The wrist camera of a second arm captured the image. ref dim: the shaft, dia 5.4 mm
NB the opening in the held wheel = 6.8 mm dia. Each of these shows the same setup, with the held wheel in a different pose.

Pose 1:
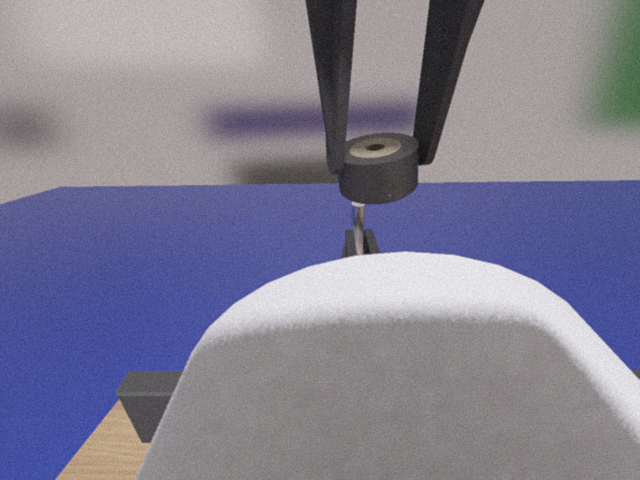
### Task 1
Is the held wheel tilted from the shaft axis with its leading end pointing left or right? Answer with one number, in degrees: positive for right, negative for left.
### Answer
8

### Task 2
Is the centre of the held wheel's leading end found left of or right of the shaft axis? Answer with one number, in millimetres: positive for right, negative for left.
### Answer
7.1

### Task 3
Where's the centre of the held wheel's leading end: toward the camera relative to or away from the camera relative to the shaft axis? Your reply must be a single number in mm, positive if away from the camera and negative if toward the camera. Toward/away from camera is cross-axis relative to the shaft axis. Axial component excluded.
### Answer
-0.2

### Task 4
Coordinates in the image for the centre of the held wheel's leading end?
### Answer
(378, 185)

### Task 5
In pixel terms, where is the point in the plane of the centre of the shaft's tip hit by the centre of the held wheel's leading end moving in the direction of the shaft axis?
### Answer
(376, 204)

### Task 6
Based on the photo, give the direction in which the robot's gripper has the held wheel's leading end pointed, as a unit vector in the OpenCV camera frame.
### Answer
[0.16, 0.81, 0.57]

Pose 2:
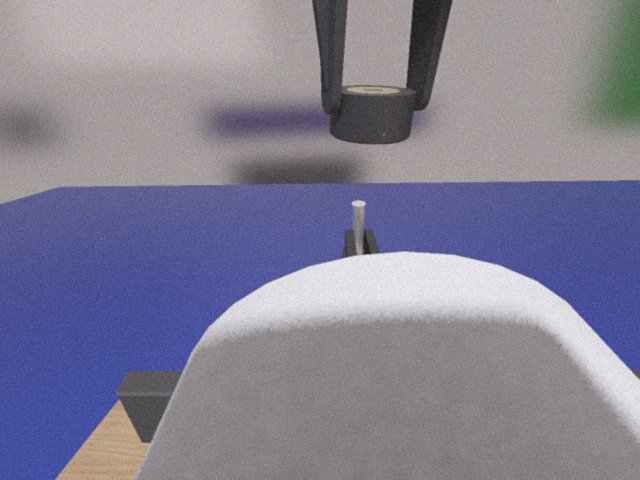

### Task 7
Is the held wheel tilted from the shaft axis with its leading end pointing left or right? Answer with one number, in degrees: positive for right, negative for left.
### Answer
-2

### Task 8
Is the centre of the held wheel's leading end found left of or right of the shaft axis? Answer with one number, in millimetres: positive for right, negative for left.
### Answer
2.9

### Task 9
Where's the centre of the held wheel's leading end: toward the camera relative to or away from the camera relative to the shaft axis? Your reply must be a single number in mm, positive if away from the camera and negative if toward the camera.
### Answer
6.3

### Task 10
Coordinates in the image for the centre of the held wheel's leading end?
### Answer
(369, 134)

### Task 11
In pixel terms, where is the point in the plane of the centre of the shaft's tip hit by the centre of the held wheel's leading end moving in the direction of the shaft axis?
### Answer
(366, 197)

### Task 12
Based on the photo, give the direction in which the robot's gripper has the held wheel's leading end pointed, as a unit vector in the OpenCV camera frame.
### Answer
[-0.02, 0.86, 0.51]

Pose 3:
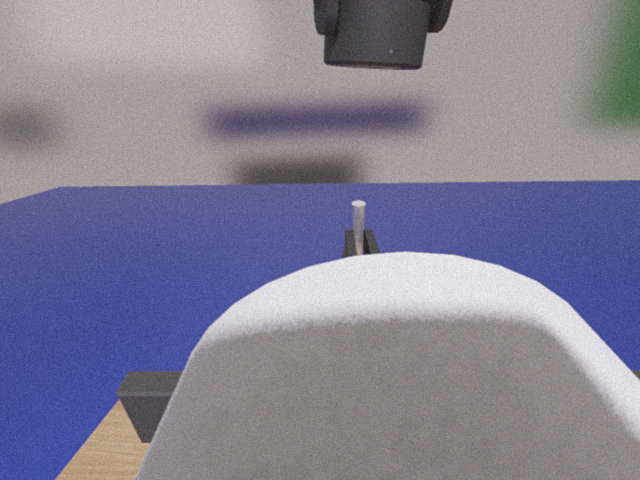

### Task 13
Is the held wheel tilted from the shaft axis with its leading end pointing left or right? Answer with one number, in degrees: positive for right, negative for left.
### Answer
-3

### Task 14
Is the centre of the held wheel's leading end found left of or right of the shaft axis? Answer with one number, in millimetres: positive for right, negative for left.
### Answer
2.5

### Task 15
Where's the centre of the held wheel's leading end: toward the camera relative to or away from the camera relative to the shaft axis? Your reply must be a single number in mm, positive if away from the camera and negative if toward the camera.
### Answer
-5.9

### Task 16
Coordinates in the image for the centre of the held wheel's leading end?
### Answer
(371, 67)

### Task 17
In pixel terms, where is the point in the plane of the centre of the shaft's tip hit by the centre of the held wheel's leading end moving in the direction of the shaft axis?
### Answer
(364, 210)

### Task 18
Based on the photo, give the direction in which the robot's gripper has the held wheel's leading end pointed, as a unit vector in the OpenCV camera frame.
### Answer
[-0.05, 0.90, 0.43]

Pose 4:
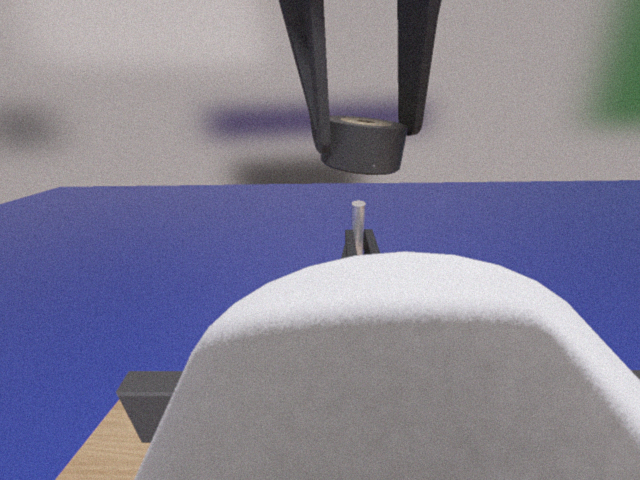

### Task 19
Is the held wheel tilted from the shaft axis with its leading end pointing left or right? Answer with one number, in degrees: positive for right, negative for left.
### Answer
-6

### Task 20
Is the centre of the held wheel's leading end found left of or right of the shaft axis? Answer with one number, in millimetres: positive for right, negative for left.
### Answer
-0.1

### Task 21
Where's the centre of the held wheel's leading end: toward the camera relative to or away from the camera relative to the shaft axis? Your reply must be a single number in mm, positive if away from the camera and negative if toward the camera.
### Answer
0.2

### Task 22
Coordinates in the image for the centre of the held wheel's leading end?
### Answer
(359, 164)

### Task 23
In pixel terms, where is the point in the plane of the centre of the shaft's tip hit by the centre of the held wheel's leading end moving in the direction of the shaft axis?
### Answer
(358, 203)

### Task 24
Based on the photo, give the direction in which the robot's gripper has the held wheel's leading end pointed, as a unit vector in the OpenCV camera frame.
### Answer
[-0.09, 0.89, 0.44]

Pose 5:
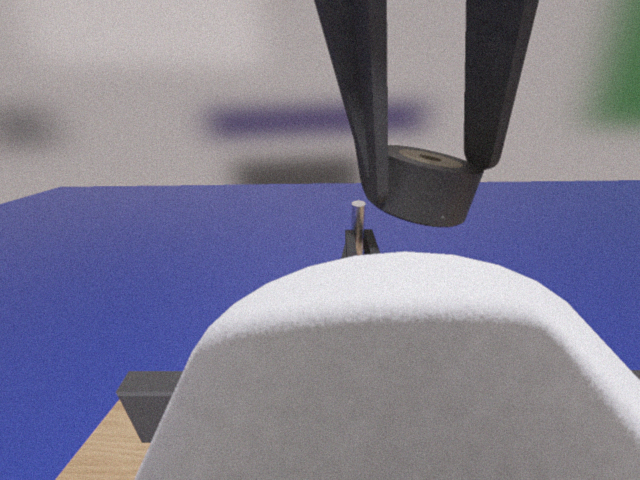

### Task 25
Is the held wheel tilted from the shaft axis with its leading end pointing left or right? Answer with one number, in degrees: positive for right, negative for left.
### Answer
-10

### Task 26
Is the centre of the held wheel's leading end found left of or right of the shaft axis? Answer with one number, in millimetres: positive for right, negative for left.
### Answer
19.2

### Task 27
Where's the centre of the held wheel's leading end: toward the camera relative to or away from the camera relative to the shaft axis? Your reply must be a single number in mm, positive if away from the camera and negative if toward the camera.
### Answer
-25.2

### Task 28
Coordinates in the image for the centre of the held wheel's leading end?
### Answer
(414, 207)

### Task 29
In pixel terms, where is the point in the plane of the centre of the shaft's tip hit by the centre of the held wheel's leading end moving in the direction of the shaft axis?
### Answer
(410, 240)

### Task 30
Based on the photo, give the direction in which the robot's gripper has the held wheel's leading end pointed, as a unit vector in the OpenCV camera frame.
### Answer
[-0.17, 0.88, 0.44]

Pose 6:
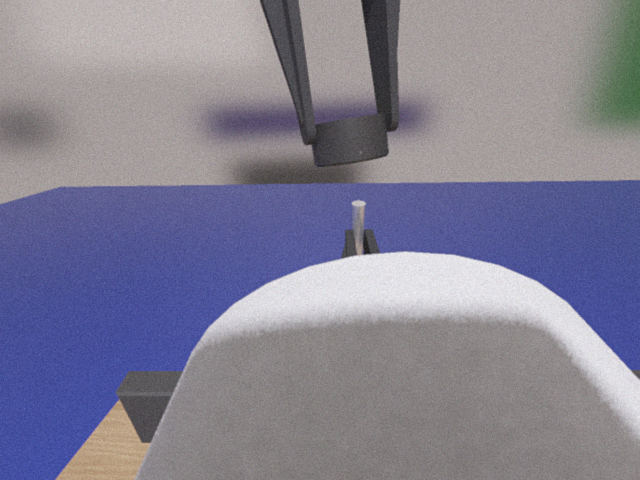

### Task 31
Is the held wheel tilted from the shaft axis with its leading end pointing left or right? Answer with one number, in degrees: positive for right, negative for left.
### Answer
9

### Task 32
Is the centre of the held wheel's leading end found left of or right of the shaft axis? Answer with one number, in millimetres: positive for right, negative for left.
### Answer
-3.3

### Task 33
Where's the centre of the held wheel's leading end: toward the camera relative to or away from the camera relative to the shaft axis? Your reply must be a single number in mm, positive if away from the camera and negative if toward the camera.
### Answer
9.0

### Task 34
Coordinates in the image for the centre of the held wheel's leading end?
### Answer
(351, 160)

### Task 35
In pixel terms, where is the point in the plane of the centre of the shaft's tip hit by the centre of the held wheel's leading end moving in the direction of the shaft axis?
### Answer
(350, 194)

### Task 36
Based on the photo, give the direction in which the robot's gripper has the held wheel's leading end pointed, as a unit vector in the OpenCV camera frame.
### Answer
[0.15, 0.95, 0.29]

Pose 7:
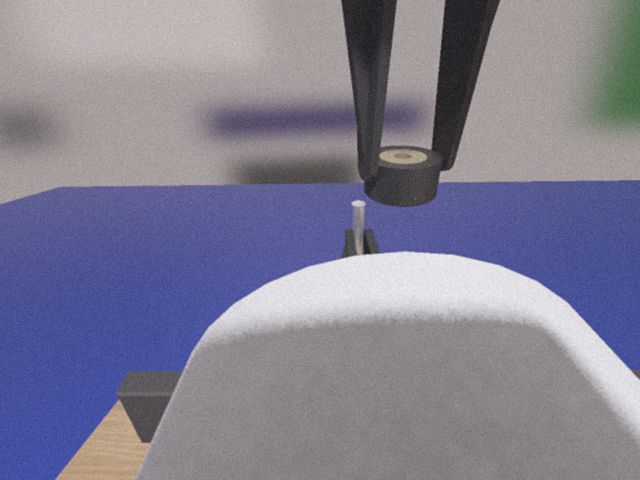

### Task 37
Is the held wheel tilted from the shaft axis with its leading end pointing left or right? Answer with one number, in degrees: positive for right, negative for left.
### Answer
0

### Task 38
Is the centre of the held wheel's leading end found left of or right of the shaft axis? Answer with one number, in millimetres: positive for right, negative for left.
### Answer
16.0

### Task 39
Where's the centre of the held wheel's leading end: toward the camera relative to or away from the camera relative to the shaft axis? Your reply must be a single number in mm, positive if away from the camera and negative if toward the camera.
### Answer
11.5

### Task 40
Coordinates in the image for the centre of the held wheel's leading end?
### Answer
(399, 192)

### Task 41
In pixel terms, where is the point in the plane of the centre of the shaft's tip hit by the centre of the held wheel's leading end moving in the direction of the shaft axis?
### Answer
(399, 193)

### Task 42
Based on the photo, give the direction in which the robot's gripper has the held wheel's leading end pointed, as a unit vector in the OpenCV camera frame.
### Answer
[0.03, 0.85, 0.53]

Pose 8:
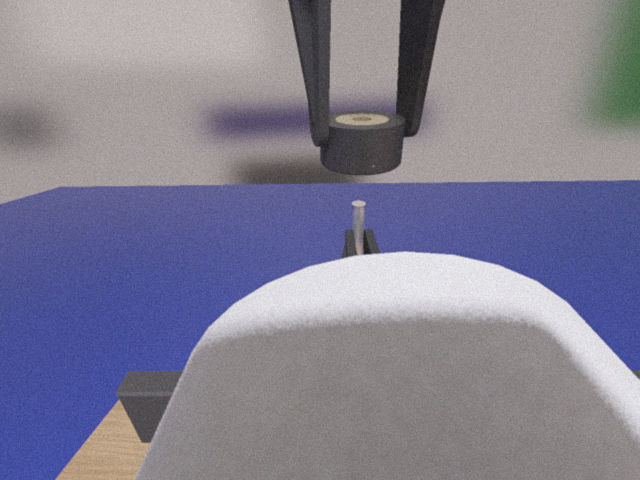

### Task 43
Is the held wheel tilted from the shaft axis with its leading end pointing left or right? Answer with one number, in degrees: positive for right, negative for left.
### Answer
0

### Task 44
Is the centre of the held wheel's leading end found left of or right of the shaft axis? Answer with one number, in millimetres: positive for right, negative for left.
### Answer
0.0

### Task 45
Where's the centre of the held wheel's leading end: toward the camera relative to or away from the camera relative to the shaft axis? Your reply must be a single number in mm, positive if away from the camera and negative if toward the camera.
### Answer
0.0

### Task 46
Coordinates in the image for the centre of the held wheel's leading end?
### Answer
(360, 161)

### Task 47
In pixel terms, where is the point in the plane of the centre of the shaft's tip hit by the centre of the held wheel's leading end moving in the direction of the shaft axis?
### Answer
(358, 203)

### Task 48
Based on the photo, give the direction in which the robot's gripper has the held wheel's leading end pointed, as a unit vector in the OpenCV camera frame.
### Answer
[0.02, 0.85, 0.52]
